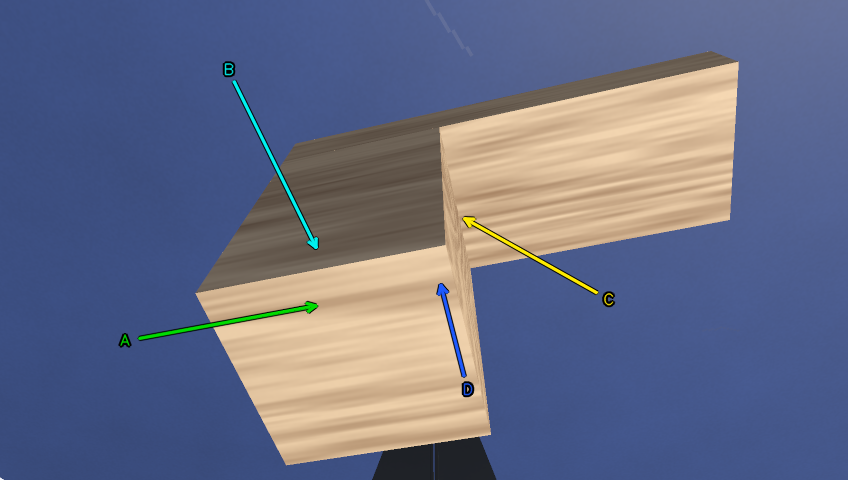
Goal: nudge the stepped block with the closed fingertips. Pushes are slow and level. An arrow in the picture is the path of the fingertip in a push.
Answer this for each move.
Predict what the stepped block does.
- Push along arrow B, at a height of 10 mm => It slides, and turns counterclockwise by about 35° (seen from above).
